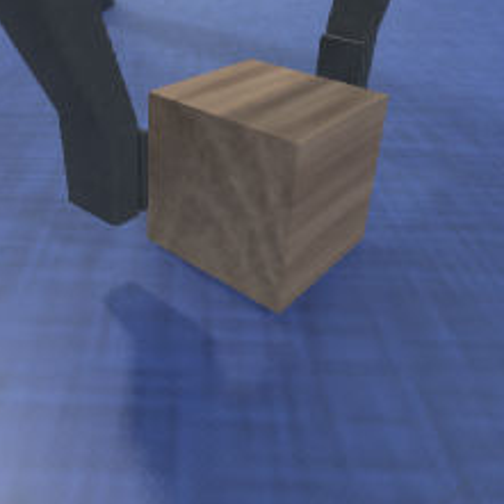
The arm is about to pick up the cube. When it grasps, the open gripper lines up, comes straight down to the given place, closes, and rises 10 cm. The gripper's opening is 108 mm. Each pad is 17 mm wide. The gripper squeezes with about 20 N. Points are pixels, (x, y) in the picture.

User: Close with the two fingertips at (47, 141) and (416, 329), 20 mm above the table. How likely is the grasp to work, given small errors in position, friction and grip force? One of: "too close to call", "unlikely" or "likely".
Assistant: too close to call
